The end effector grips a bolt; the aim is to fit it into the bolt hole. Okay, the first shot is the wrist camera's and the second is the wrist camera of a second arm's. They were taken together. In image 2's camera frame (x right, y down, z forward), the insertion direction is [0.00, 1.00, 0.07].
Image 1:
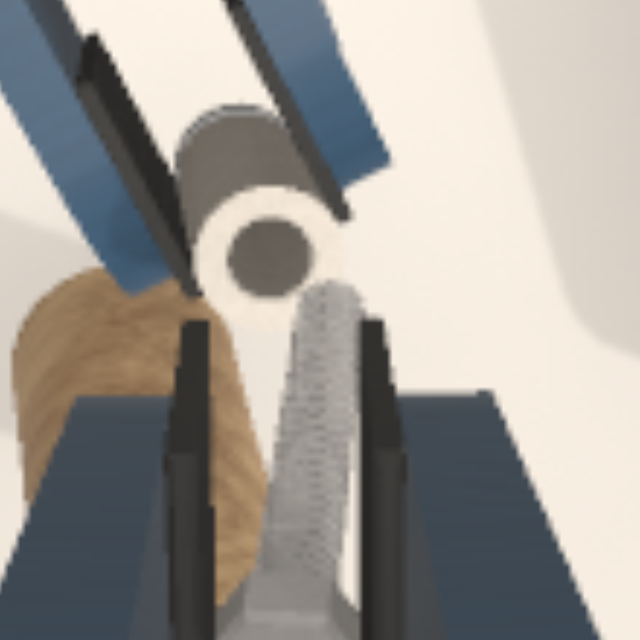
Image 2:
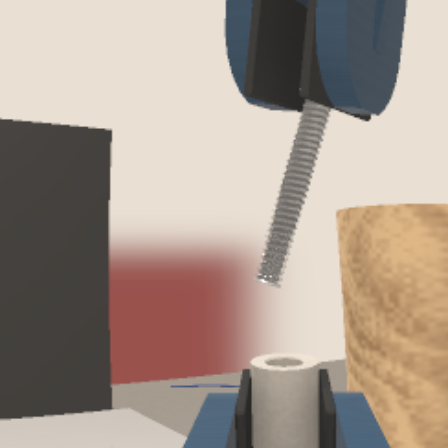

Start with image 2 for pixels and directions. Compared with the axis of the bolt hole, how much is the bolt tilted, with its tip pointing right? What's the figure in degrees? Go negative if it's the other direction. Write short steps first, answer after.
Tip at [267, 284]
20 mm back along its center line: [307, 142]
If it were straight, that would be at [266, 134]
The difference has a component of 41.6 px right
At about 7.43 px/mm, that's 41.6 / 7.43 = 5.6 mm
Its rear end leans asin(5.6 / 20) = 16° that way, so its tip points left
Final answer: -16
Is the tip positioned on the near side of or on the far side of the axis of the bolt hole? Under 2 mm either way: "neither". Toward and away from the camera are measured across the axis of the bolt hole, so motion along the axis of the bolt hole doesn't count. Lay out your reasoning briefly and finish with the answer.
Image 2: tip at [267, 284], bolt hole at [284, 361]
Image 1: tip at [331, 308], bolt hole at [270, 259]
Let g be the gap along the axis, d the offset away from image 2's camera, and s the offset to the right in image 2
s ≈ -2.3 mm
In image 2 it looks 10.3 mm out along the axis: 0.97 g + 0.25 d = 10.3
In image 1 it looks 3.7 mm out along the axis: 0.31 g + 0.94 d + 0.16 s = 3.7
Solving: g = 10.4 mm, d = 0.9 mm
Final answer: neither
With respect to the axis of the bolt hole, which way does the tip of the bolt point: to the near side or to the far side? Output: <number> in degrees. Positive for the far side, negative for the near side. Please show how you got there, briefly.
If it were straight, the bolt would be seen about 82° from end-on
It's seen about 89° from end-on
Its rear end leans 89 - 82 = 7° to the far side, so its tip points to the near side
Final answer: -7
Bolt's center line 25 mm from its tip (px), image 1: [293, 597]
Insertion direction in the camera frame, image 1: [-0.15, -0.12, 0.98]
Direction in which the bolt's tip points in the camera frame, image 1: [0.05, -0.35, 0.94]
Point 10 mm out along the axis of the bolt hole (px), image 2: [283, 288]
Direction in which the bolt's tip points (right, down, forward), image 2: [-0.27, 0.96, -0.07]
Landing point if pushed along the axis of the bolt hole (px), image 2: [268, 359]
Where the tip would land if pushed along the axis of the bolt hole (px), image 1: [309, 254]
